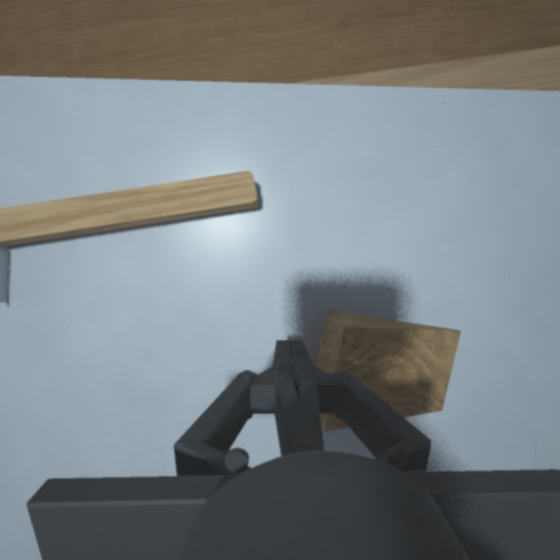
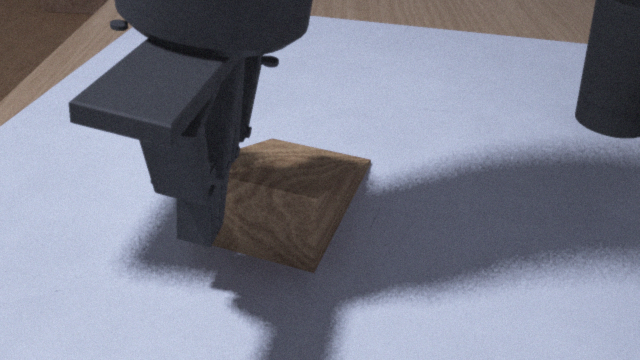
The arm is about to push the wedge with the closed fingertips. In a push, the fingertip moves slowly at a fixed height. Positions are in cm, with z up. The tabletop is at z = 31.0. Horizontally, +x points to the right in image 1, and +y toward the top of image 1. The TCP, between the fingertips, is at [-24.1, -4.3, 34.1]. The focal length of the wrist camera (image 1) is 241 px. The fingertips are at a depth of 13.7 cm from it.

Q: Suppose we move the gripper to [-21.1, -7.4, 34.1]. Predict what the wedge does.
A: It slides, and turns counterclockwise by about 15° (seen from above).

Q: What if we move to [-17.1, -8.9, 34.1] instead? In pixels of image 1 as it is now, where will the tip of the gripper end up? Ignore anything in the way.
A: [405, 424]

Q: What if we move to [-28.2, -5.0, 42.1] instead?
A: [136, 516]

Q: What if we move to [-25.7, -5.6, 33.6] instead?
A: [260, 369]

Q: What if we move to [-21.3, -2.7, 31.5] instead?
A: [327, 312]
